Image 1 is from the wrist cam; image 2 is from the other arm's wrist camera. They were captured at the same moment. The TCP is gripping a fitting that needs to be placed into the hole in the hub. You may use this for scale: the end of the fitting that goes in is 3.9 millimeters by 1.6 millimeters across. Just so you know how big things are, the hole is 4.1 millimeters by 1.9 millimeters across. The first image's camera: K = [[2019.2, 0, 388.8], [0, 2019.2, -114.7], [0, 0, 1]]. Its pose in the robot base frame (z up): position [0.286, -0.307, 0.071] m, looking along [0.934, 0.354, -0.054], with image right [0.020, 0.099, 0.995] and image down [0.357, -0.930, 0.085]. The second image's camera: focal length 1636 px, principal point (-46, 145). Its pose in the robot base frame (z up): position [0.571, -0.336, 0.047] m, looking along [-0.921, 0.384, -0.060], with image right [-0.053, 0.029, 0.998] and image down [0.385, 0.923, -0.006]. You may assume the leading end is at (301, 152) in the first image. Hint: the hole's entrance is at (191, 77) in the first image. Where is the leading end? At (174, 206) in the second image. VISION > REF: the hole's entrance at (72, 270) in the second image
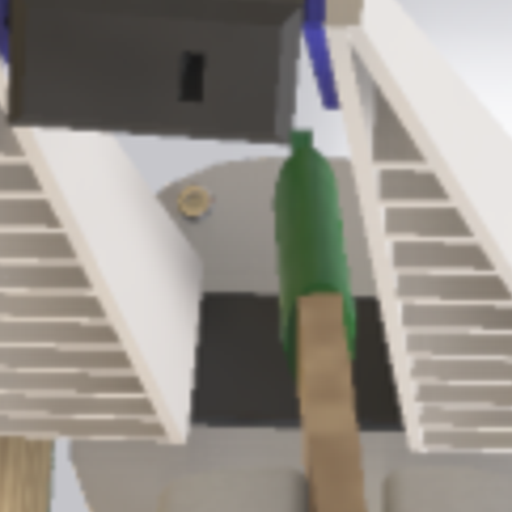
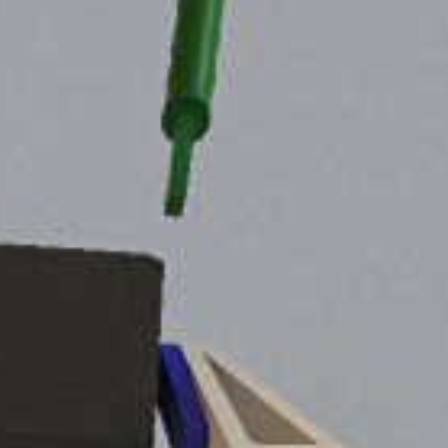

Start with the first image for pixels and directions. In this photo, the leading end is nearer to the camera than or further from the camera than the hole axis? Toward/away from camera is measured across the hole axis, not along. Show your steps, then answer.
The first image: leading end at (301, 152), hole at (191, 77)
The second image: leading end at (174, 206), hole at (72, 270)
Let g be the gap along the axis, d the offset away from the first image's camera, and s the offset to the right in the first image
s ≈ 9.1 mm
In the first image it looks 3.8 mm out along the axis: 0.35 g + 0.93 d - 0.08 s = 3.8
In the second image it looks 6.6 mm out along the axis: 0.88 g + 0.46 d + 0.05 s = 6.6
Solving: g = 5.5 mm, d = 2.8 mm
So: further

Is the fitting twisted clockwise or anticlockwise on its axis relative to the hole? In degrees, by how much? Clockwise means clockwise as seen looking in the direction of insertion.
anticlockwise, 4°

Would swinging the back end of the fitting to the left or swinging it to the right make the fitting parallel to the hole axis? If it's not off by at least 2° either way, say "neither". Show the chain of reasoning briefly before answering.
Leading end at (301, 152)
30 mm back along its center line: (319, 341)
If it were straight, that would be at (288, 337)
The difference has a component of 31.0 px to the right
At about 16.37 px/mm, that's 31.0 / 16.37 = 1.9 mm
Its back end leans asin(1.9 / 30) = 4° that way, so its leading end points to the left
So: left
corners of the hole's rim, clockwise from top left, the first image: (181, 51), (205, 52), (202, 103), (178, 101)
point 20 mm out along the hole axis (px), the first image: (168, 177)
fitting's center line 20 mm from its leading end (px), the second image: (197, 30)
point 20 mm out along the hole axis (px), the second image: (89, 90)
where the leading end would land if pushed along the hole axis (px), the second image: (171, 259)
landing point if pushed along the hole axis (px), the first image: (302, 125)

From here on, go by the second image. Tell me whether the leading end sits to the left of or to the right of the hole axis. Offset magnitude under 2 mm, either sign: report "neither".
right

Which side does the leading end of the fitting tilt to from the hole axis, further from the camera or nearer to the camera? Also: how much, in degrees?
0°
